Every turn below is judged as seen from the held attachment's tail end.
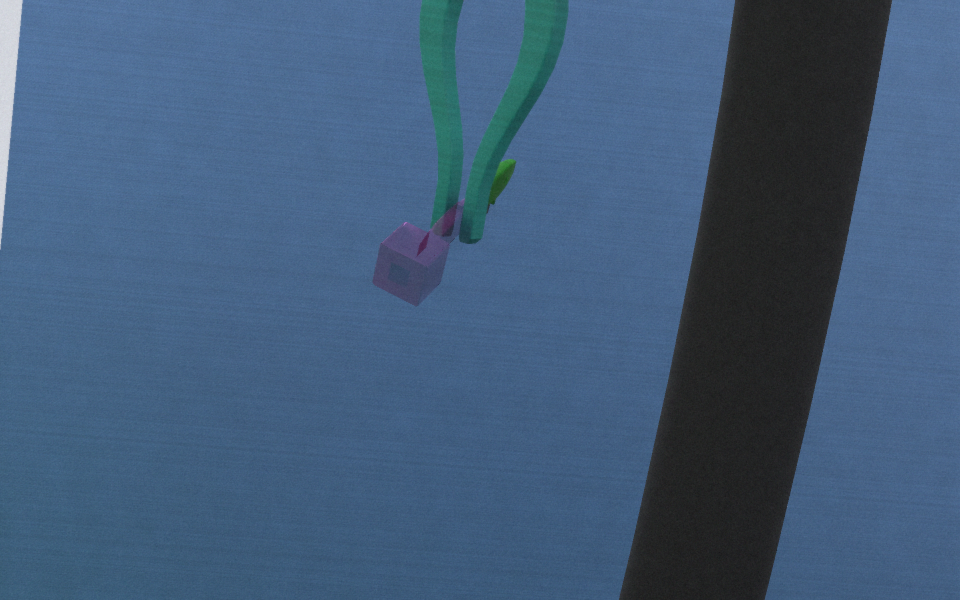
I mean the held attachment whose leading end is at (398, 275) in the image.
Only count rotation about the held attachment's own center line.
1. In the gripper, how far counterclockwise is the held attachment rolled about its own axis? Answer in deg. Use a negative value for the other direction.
19
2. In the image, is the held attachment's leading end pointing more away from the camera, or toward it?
toward
